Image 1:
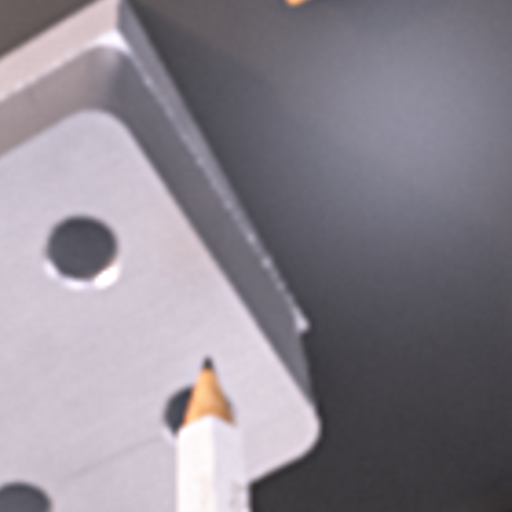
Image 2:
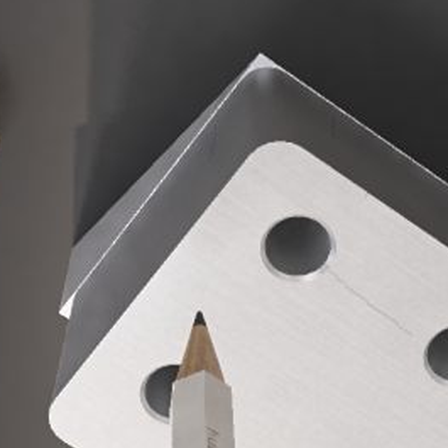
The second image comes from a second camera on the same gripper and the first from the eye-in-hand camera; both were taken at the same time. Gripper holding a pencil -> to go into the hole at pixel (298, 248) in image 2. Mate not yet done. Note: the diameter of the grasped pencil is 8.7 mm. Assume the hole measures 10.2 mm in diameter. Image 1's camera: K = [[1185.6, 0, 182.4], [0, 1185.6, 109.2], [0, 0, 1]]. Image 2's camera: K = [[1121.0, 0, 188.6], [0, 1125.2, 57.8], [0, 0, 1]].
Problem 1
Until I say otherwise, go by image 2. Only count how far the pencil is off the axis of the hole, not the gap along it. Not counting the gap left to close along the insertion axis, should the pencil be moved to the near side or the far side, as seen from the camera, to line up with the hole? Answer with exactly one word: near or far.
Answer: near

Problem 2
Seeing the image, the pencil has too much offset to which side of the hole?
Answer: The left

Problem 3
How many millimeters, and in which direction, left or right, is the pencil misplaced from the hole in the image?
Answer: 15.4 mm, left

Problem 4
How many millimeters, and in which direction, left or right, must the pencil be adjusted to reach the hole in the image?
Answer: 15.4 mm, right
